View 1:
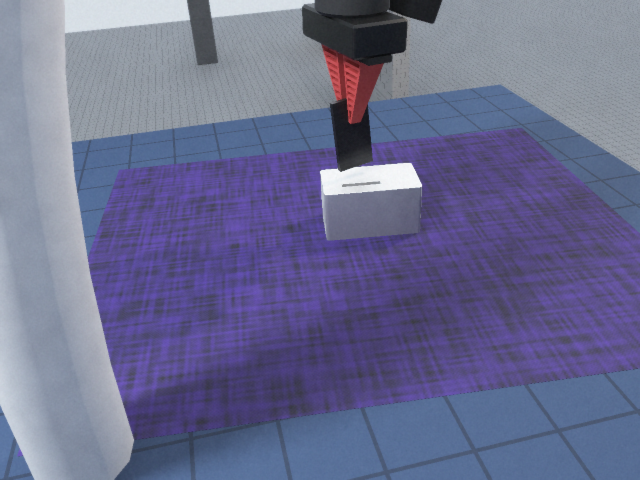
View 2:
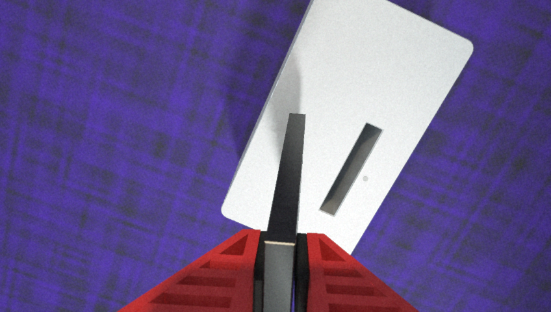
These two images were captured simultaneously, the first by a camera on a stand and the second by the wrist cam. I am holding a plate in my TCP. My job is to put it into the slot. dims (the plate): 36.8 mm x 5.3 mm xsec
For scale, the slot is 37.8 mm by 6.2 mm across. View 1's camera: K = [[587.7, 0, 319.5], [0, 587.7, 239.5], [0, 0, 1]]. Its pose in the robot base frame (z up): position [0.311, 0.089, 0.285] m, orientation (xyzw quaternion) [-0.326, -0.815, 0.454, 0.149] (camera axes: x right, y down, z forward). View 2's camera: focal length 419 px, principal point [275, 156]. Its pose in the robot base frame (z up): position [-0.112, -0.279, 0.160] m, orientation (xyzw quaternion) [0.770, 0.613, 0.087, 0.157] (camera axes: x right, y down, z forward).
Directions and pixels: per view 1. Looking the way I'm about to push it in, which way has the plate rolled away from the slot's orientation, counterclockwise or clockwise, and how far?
Counterclockwise, 22°.
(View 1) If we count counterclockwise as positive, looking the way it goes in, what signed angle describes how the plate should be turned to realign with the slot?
-22°
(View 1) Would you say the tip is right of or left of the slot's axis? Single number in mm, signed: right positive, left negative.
-5
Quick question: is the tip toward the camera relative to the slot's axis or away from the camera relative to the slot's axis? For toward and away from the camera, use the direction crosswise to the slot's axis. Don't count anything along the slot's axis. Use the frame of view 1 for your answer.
away
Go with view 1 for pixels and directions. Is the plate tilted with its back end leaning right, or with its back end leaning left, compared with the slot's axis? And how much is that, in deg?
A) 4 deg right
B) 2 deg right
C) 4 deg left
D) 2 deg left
C
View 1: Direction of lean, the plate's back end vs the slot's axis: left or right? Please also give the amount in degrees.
4 deg left
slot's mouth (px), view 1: [361, 183]
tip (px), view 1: [355, 165]
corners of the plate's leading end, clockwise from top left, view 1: [338, 170], [370, 159], [372, 161], [340, 172]
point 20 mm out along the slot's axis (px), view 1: [360, 165]
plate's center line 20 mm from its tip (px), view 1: [353, 147]
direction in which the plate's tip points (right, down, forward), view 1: [0.13, 0.83, 0.54]
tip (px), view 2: [294, 164]
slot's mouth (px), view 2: [349, 171]
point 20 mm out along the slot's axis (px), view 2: [356, 195]
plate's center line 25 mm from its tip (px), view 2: [290, 201]
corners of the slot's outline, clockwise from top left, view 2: [366, 123], [382, 130], [334, 216], [319, 209]
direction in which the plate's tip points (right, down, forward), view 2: [0.09, -0.41, 0.91]
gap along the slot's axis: 10 mm
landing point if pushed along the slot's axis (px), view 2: [295, 154]
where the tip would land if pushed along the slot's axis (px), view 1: [355, 174]
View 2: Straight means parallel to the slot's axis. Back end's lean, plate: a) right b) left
b
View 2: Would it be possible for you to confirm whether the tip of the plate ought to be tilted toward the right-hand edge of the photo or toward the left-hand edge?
It ought to be tilted toward the left-hand edge.
